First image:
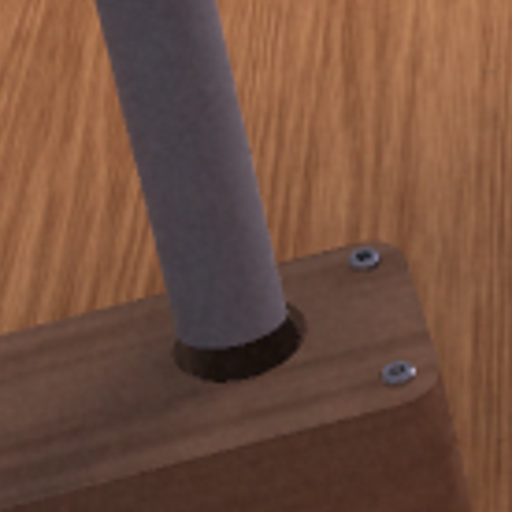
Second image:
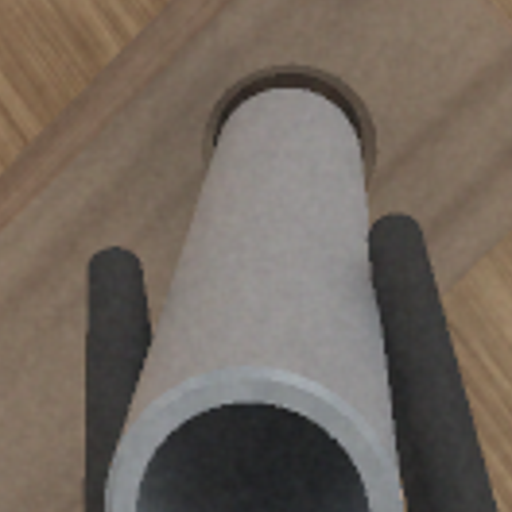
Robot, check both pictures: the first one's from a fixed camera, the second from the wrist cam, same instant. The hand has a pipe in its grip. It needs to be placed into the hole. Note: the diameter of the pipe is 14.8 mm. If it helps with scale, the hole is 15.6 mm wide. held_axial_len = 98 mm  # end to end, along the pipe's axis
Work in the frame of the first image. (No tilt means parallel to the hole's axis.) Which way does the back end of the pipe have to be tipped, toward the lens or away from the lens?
Toward the lens

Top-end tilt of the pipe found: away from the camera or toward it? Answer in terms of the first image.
The top end is tilted 10.1° away from the camera.

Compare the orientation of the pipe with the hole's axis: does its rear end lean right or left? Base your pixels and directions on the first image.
right

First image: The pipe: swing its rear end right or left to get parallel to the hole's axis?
left

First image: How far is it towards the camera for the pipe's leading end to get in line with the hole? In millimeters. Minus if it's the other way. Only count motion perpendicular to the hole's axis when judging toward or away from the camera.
0.2

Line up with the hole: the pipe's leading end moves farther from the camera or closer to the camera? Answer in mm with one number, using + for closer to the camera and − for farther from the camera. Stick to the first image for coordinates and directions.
0.2
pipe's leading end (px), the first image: x=232, y=322
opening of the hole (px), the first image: x=240, y=339
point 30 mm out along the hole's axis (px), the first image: x=185, y=154
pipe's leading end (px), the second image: x=288, y=160
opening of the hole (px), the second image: x=289, y=149
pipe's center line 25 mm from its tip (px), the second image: x=283, y=211
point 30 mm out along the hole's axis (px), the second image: x=318, y=261
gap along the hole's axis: 2.9 mm
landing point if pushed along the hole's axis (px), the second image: x=285, y=150
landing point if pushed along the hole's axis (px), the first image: x=237, y=339
